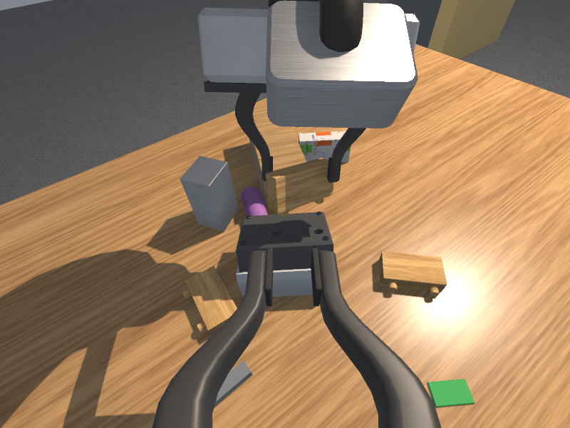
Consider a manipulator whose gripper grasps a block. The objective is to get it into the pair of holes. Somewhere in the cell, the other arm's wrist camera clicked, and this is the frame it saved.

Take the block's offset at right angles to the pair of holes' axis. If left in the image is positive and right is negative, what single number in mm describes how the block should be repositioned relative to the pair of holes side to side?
+4.6 mm
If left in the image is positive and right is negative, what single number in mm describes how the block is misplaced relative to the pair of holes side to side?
-4.6 mm
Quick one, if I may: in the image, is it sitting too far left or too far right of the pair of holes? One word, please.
right
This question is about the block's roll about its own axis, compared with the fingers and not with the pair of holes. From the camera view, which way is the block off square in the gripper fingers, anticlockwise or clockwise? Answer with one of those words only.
anticlockwise
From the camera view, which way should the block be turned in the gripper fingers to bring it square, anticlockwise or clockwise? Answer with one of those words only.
clockwise
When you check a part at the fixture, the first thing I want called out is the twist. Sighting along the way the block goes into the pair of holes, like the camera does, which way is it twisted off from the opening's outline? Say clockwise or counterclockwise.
counterclockwise
